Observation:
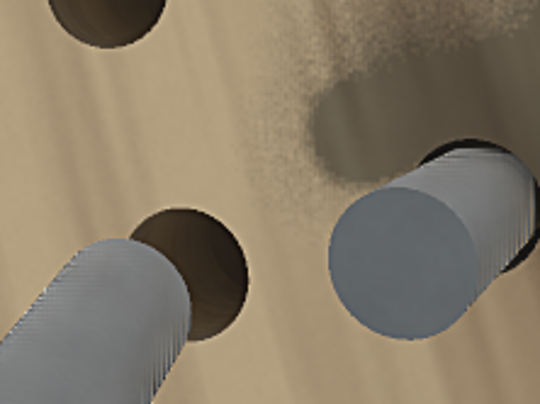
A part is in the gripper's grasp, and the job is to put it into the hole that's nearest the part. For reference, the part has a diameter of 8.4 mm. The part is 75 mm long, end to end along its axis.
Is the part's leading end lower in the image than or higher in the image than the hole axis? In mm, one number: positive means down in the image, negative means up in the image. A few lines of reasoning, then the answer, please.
Tip at (125, 304), hole at (184, 274)
Gap along the axis ≈ 35.3 mm
Pushed straight in, it lands at (233, 251)
Its miss has a component of 25.4 px up in the image
Scale that way ≈ 13.94 px/mm
Offset = 25.4 / 13.94 = 1.8 mm
Answer: -1.8
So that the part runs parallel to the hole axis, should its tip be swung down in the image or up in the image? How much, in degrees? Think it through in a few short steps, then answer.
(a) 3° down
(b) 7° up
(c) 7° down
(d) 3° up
Tip at (125, 304)
10 mm back along its center line: (95, 347)
If it were straight, that would be at (85, 323)
The difference has a component of 23.7 px down in the image
At about 18.1 px/mm, that's 23.7 / 18.1 = 1.3 mm
Its tail end leans asin(1.3 / 10) = 7° that way, so its tip points up in the image
Answer: c
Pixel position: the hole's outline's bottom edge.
(186, 342)
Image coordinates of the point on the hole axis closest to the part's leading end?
(66, 332)
